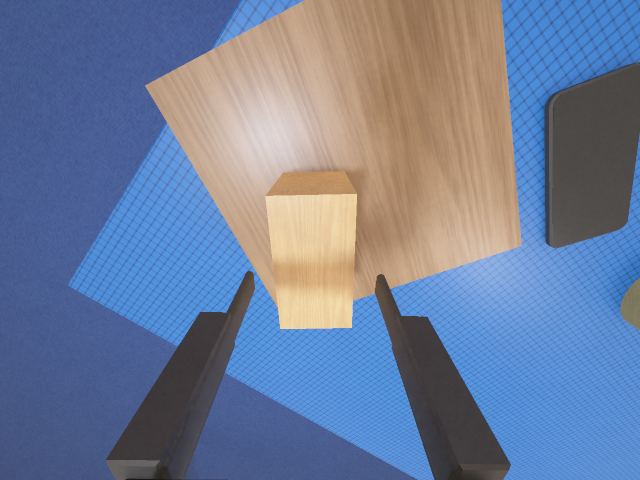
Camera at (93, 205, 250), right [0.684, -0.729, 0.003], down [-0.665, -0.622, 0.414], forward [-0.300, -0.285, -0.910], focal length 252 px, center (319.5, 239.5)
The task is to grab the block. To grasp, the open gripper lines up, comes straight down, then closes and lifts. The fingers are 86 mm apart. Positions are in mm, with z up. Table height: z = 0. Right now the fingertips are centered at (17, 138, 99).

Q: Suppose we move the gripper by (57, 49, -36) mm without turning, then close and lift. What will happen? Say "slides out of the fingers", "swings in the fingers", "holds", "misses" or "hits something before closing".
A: misses
